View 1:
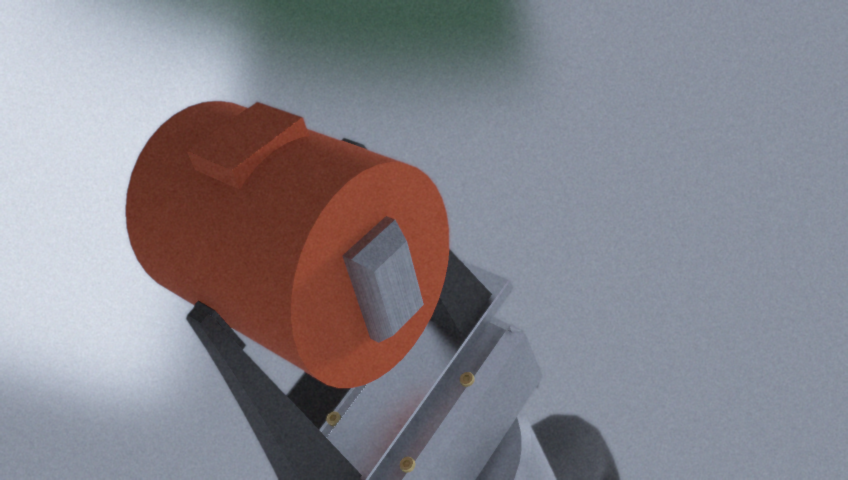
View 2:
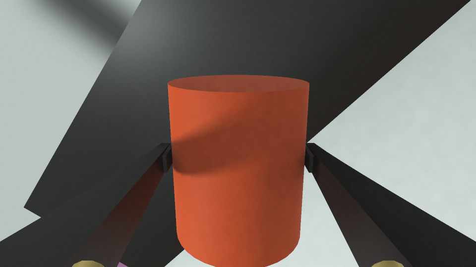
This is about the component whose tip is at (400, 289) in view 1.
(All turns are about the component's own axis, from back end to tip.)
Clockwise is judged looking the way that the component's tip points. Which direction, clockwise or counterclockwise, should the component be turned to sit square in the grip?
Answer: clockwise

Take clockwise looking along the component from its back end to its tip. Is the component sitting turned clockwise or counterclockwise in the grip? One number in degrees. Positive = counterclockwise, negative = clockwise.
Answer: +11.7

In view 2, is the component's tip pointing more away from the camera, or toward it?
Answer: away

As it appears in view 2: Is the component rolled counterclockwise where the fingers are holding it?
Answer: yes

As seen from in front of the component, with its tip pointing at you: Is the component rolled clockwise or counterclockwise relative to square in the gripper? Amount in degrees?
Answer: 11.7° clockwise
